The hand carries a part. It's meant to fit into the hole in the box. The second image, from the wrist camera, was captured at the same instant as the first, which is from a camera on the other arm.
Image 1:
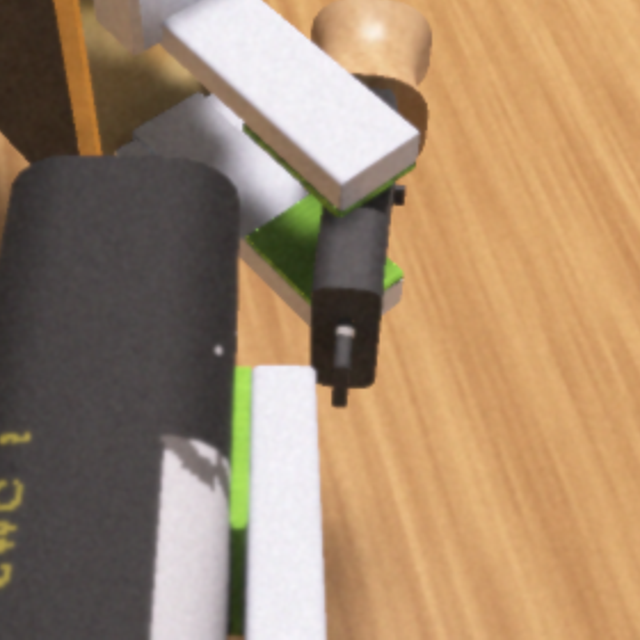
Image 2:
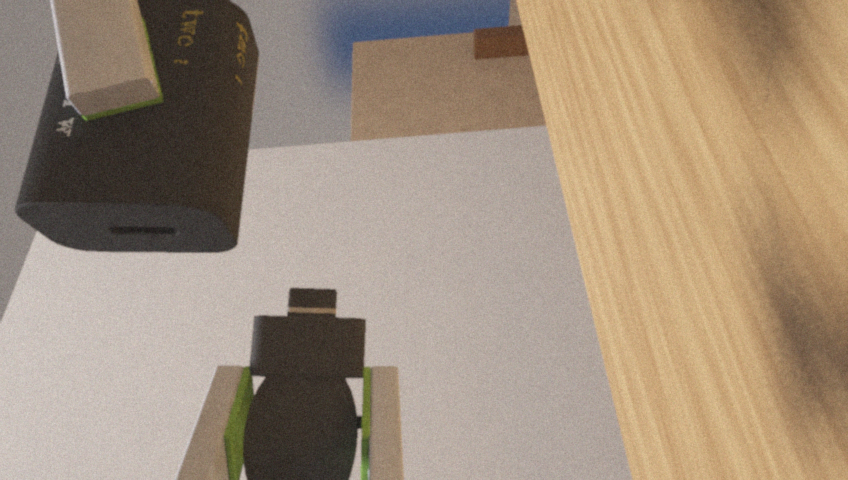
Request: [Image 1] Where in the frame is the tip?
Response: (340, 387)
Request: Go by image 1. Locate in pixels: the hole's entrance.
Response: (131, 273)
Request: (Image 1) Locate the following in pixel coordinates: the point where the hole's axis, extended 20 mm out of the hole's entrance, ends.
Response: (146, 116)
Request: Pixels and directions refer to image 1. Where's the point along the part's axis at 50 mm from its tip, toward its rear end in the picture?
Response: (369, 62)
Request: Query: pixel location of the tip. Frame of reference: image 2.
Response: (313, 289)
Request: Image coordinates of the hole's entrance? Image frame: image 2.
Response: (144, 231)
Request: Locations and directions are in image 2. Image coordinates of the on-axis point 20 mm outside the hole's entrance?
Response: (122, 351)
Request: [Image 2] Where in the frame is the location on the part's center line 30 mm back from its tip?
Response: (302, 447)
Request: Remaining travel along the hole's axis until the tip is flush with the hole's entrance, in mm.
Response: 3.0 mm
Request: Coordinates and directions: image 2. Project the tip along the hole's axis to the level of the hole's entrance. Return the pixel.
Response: (314, 274)
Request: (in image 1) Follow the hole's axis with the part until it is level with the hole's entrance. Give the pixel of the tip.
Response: (340, 412)
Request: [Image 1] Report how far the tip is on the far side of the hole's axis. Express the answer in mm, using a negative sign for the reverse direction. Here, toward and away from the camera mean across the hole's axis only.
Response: 25.5
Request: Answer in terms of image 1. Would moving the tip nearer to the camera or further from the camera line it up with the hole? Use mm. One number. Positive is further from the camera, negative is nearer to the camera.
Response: -25.5
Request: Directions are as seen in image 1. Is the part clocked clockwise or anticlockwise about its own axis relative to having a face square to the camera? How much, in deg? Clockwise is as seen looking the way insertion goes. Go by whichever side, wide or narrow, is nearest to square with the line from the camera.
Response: clockwise, 1°
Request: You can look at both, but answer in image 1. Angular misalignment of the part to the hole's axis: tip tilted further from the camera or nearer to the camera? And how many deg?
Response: further, 1°
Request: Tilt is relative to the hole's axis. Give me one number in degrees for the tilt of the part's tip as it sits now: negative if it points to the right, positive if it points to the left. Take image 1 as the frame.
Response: +6°
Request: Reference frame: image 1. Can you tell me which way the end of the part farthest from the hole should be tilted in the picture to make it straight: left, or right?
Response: Left
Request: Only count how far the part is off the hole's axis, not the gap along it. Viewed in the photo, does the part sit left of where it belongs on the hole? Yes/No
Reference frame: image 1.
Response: No
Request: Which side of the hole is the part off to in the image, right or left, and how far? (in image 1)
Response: Right, 21.7 mm
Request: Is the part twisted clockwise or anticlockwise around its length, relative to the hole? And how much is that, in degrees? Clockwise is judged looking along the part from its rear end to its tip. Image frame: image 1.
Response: clockwise, 2°
